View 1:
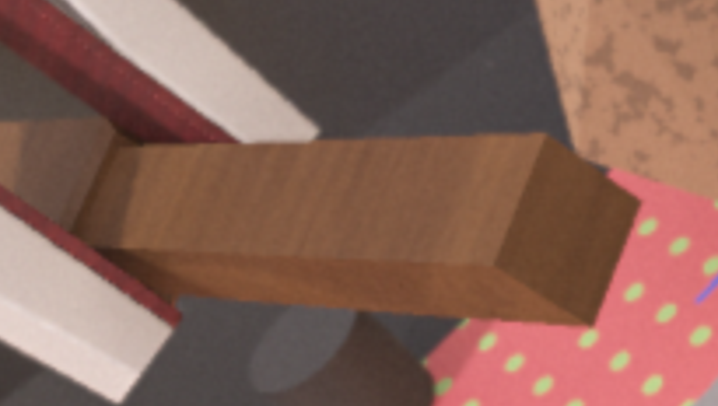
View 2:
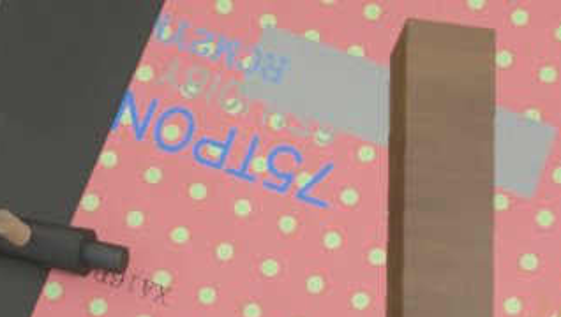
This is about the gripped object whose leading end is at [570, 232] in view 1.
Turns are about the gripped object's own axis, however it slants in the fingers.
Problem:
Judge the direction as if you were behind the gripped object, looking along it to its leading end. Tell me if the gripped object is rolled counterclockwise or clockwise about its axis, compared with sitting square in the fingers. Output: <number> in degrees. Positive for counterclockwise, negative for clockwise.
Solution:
-14
